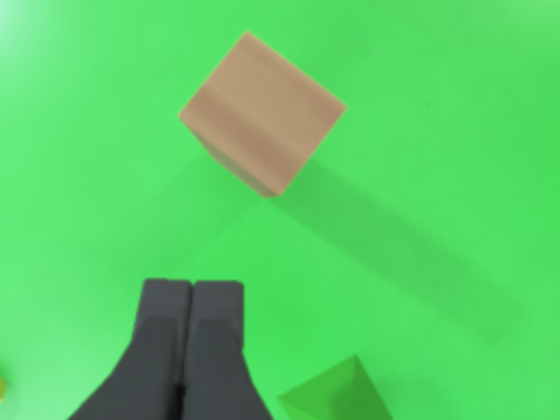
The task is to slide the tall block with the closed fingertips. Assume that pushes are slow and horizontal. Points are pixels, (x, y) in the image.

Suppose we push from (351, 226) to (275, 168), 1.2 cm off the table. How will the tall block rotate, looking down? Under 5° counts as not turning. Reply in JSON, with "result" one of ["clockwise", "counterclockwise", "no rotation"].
{"result": "no rotation"}
